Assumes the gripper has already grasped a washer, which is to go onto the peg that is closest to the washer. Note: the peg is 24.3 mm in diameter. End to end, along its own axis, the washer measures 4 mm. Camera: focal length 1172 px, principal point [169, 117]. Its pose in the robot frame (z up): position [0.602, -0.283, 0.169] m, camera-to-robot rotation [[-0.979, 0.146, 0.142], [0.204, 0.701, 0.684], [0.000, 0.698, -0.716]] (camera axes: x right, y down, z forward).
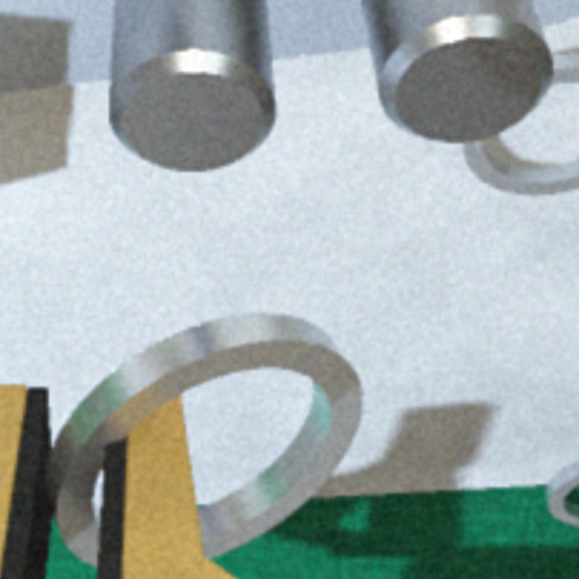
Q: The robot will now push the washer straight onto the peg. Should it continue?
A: No. Swing the washer's tail end 22.5° to the left and 6.2° further from the camera, pivoting on its leading end. Shift the washer 2.0 mm further from the camera. Then push it straight on.
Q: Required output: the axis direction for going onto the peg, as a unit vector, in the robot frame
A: [0.00, 0.00, -1.00]
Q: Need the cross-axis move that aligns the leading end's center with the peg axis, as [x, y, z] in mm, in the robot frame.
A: [0.5, 1.9, 0.0]
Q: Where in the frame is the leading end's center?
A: [200, 433]
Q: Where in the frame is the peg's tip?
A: [192, 124]
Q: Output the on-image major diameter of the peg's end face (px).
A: 141
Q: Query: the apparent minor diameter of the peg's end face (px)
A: 101
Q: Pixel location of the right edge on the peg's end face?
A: [263, 122]
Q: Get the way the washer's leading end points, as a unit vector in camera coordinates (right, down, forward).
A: [-0.38, -0.56, 0.74]
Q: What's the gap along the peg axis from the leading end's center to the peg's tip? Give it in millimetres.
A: 50.7 mm
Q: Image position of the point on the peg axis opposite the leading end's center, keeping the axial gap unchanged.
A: [199, 442]
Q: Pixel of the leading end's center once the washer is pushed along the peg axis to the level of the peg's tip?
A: [193, 114]
